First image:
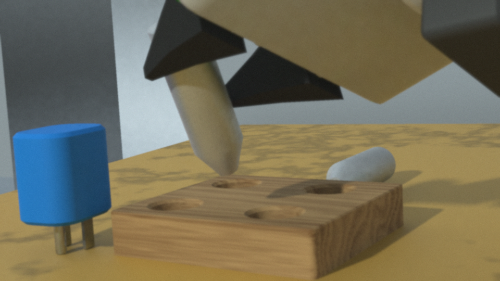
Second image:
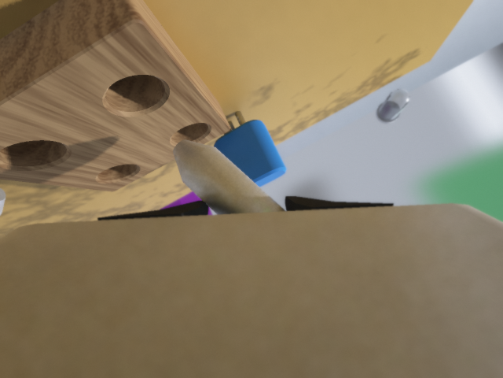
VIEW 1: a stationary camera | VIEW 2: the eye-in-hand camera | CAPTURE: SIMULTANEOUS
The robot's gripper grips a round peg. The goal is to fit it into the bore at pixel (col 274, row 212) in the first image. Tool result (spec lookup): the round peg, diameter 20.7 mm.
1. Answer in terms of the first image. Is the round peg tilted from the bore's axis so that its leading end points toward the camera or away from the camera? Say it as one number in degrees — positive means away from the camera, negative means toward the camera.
17
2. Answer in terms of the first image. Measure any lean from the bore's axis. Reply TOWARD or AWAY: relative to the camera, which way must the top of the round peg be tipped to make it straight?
AWAY
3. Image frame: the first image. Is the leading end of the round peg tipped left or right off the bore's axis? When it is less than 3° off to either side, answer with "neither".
right
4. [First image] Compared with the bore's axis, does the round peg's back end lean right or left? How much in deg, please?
15° left
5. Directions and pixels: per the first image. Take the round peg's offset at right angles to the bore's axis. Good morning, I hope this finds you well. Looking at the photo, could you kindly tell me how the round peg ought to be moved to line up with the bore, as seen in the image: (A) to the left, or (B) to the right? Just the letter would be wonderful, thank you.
B
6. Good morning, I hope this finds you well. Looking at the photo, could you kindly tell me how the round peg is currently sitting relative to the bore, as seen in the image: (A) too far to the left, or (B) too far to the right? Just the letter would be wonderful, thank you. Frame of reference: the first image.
A
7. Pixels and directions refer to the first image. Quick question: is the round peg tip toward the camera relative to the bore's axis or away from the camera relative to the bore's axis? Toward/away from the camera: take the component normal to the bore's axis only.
away
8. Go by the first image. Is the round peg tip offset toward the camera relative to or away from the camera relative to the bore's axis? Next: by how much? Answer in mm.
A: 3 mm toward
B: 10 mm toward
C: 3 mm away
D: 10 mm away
D
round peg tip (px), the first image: (228, 170)
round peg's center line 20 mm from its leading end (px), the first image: (212, 127)
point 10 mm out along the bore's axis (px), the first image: (273, 187)
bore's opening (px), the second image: (138, 97)
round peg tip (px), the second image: (180, 146)
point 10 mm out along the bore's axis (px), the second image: (147, 120)
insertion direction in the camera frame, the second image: [-0.42, -0.90, 0.16]
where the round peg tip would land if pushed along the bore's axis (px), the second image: (167, 116)
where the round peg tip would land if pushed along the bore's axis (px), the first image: (230, 209)
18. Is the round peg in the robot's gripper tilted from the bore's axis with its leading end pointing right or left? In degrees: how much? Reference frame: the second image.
22° left
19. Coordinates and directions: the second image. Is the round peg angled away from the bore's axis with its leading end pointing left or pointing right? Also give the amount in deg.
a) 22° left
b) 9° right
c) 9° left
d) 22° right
a
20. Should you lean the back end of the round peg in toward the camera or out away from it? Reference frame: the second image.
away
